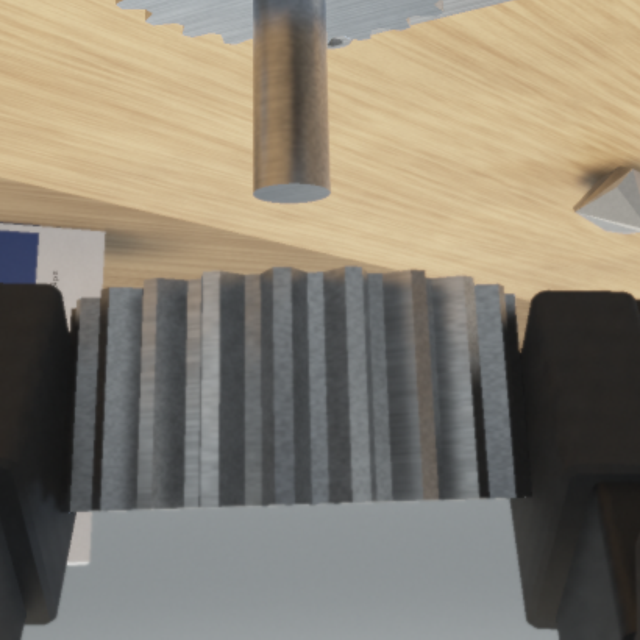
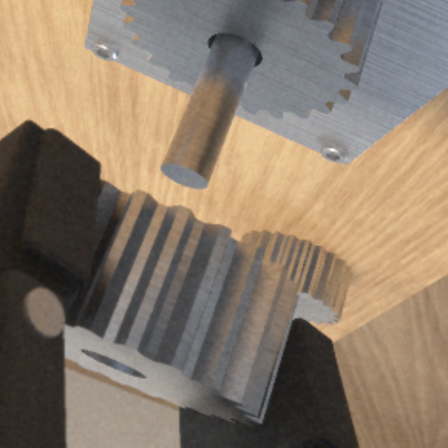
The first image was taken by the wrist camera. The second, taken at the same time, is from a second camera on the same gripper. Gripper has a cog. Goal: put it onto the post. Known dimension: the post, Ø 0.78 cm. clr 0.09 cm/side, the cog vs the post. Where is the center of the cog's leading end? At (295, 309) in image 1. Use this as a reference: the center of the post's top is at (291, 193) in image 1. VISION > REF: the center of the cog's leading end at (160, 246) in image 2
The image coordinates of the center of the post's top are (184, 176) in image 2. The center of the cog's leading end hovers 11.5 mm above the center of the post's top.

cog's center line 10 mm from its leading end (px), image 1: (297, 418)
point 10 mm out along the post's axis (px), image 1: (293, 294)
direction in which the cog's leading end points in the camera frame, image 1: [-0.03, -0.93, 0.36]
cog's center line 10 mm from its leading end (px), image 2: (134, 311)
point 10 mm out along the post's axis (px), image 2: (160, 235)
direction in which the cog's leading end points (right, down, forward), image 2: [0.36, -0.82, 0.45]
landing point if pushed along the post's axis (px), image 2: (188, 177)
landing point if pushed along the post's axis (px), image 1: (293, 192)

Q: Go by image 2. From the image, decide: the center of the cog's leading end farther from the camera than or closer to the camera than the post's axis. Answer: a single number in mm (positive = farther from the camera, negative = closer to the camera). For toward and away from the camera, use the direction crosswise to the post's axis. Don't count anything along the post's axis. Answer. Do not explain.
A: -0.5

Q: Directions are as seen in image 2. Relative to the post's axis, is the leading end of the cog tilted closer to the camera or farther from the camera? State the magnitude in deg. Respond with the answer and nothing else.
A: 0°
